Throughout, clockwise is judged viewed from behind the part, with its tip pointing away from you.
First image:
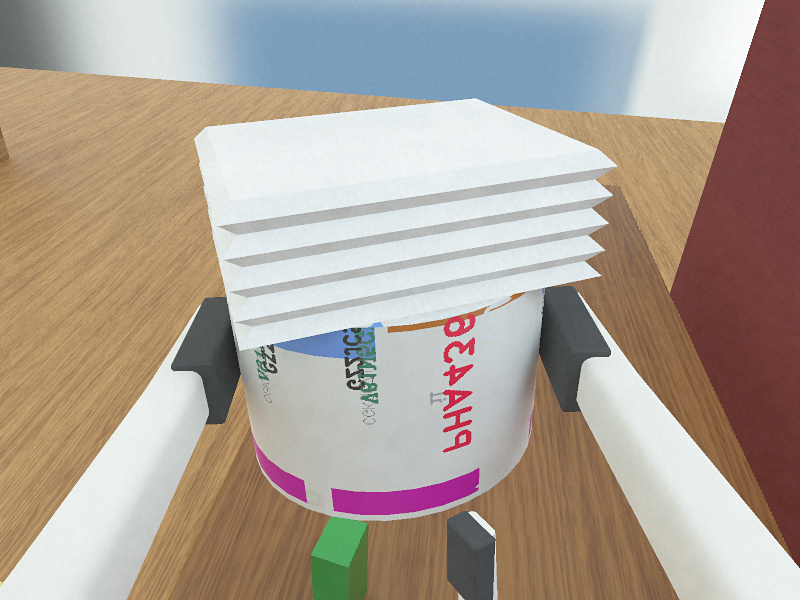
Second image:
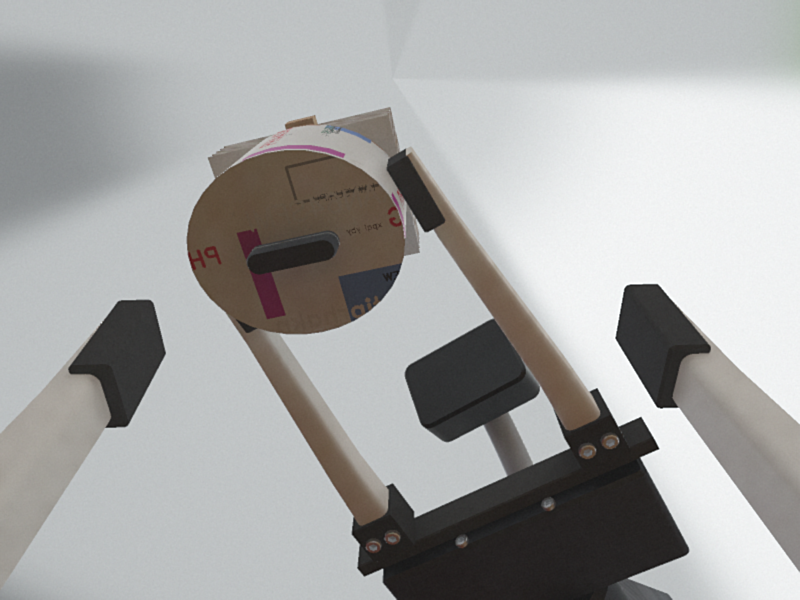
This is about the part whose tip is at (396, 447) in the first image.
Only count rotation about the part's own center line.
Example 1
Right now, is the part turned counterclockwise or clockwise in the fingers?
counterclockwise
